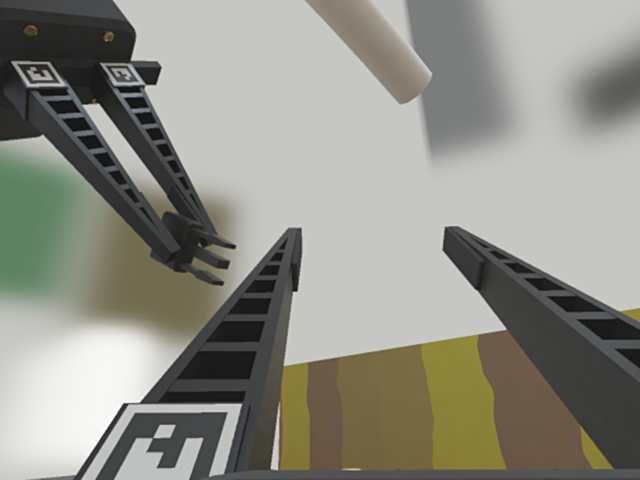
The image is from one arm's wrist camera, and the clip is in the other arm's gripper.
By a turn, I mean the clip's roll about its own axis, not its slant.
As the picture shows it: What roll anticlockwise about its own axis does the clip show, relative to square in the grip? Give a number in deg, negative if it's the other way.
-28

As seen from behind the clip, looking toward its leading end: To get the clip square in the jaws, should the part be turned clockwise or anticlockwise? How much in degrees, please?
Clockwise, 28°

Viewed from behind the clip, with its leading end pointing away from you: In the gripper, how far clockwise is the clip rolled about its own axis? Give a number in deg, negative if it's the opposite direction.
-28
